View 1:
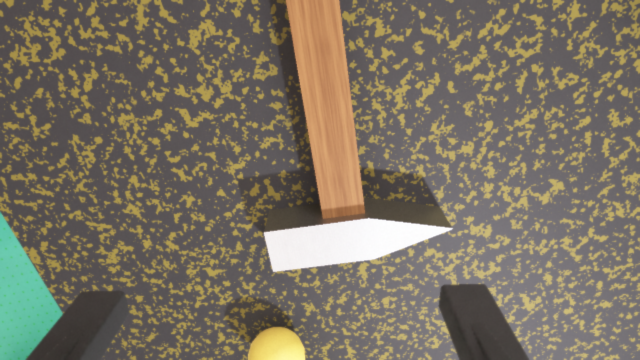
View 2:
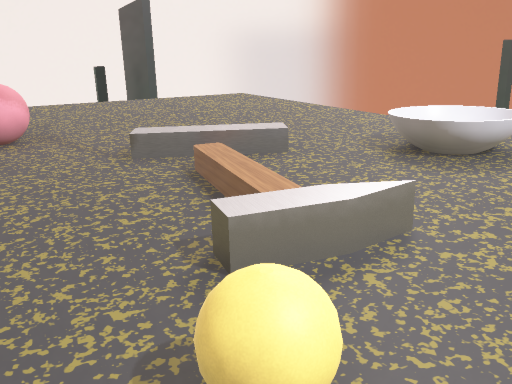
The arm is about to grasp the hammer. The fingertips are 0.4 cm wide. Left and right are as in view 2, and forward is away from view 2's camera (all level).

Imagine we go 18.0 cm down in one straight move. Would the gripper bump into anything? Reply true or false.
true
